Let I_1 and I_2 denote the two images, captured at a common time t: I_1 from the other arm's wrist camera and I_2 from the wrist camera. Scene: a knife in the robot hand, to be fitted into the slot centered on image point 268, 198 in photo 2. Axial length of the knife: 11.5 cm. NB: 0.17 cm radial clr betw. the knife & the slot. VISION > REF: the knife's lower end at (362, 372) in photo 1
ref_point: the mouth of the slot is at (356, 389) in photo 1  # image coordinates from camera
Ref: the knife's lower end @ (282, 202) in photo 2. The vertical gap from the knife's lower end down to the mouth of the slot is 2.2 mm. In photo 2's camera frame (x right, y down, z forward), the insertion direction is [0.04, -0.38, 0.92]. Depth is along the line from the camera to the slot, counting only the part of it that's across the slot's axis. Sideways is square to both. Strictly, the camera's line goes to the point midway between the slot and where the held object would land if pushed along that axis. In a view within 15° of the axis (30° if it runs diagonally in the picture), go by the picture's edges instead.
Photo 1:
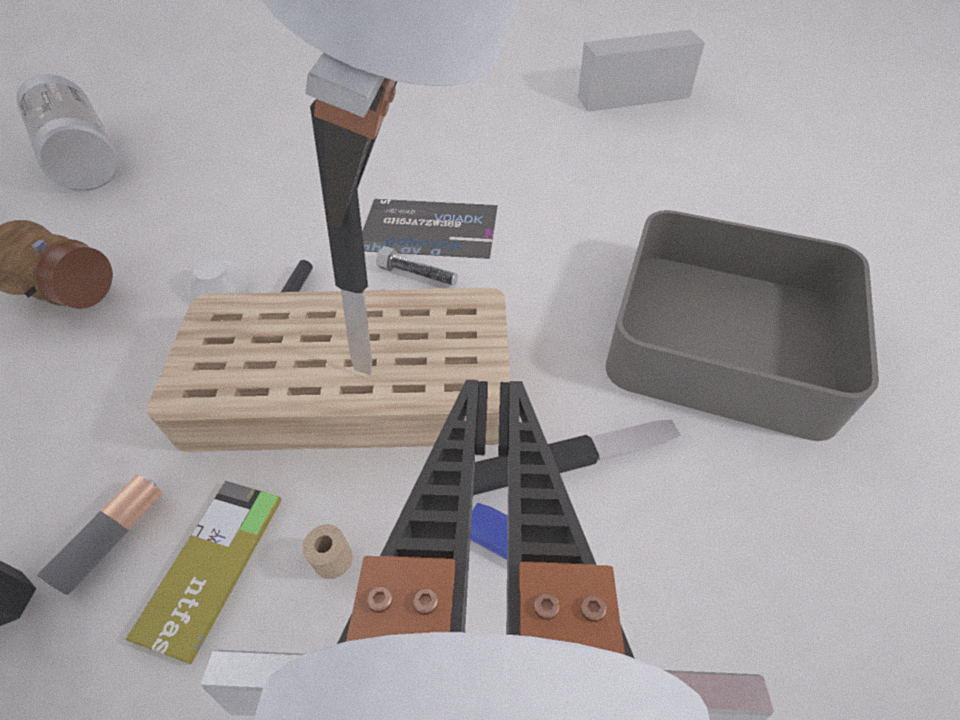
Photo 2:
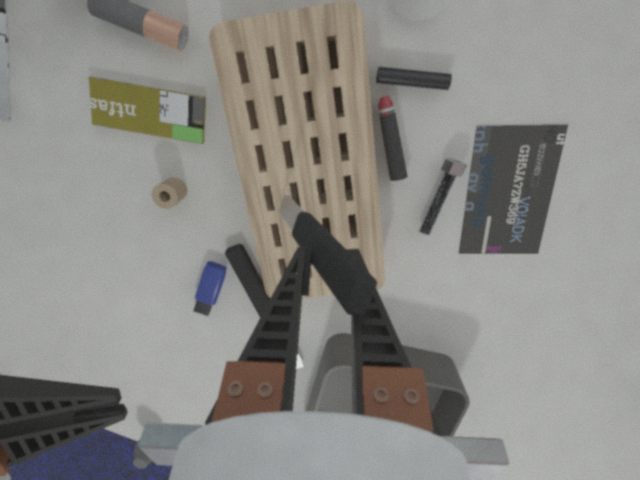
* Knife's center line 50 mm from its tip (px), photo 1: (349, 271)
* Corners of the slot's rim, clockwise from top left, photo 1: (340, 385), (373, 385), (372, 393), (338, 393)
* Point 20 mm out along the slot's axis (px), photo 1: (347, 362)
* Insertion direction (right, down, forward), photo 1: [0.02, 0.62, 0.78]
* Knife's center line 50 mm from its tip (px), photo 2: (305, 230)
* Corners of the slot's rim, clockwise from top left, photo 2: (262, 186), (270, 185), (274, 210), (267, 211)
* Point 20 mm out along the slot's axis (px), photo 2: (262, 209)
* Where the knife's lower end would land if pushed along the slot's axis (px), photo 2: (282, 201)
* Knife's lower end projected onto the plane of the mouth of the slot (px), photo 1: (363, 375)
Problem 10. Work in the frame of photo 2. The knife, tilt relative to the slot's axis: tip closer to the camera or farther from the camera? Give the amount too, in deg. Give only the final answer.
Farther, 11°
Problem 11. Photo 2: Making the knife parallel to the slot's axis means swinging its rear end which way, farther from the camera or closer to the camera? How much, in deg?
Farther, 11°
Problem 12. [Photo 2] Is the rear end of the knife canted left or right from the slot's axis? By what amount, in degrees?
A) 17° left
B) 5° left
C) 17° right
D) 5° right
C
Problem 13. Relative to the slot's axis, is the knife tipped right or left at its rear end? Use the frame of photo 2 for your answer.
Right
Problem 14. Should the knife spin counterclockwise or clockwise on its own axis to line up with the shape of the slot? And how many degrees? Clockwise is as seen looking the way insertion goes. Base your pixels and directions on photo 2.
Counterclockwise, 29°
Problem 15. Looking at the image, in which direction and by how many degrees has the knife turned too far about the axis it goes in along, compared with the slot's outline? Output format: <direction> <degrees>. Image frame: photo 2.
clockwise 29
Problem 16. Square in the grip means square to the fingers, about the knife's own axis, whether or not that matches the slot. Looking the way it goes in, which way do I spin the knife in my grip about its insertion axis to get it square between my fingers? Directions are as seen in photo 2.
Counterclockwise
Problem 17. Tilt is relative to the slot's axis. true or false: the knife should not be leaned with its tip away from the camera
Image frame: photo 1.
false
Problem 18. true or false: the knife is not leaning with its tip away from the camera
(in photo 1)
true
